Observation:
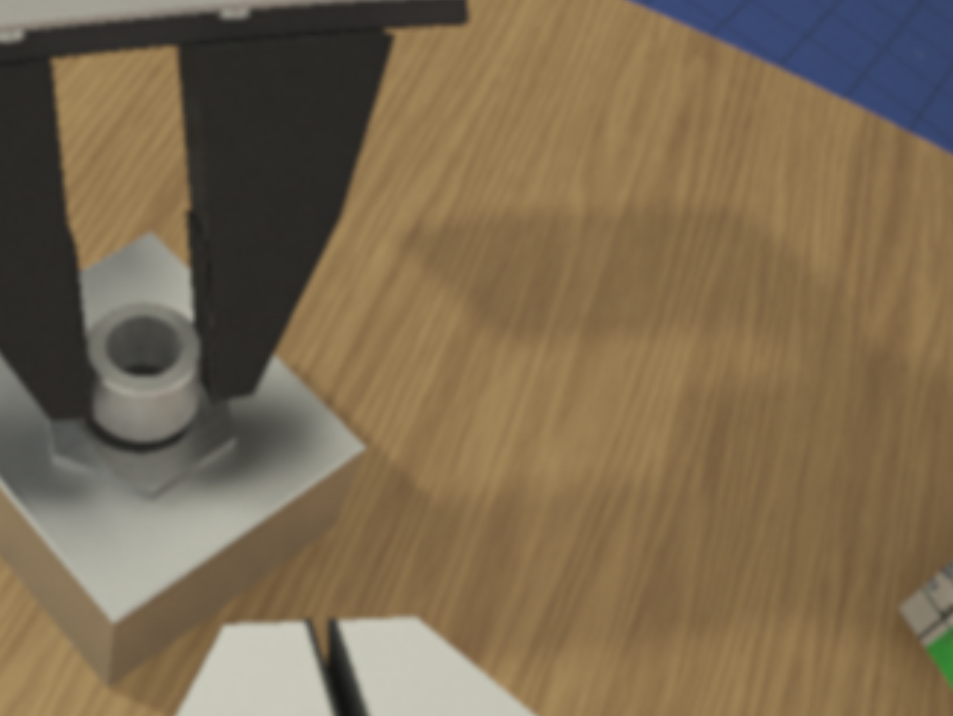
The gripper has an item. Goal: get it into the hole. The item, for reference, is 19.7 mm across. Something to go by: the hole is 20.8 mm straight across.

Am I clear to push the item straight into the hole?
No. Tilt the item's back end 2.7 degrees right, pivoting on its leading end. Move the item 1 mm left. Then slide it straight in.

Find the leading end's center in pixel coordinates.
(143, 394)

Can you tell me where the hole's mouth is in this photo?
(137, 400)

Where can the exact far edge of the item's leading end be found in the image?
(147, 349)

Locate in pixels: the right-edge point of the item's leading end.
(198, 398)

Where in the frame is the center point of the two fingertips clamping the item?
(147, 397)

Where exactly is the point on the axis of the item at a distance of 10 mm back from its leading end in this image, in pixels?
(143, 361)

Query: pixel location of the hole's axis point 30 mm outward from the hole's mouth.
(148, 296)

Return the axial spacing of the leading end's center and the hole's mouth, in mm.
2 mm

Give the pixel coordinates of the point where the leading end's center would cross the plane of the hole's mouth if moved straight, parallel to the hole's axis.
(142, 399)
